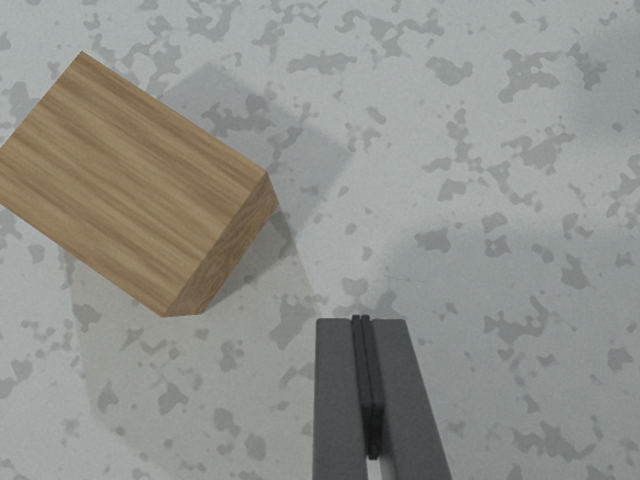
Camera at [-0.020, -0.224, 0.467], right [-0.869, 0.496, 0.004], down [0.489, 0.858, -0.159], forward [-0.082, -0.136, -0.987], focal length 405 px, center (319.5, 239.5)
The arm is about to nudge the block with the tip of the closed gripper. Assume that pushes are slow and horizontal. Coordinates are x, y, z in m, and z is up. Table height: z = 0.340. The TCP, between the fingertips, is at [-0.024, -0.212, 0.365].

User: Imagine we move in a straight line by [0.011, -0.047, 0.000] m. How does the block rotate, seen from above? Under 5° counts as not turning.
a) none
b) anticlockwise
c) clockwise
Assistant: b
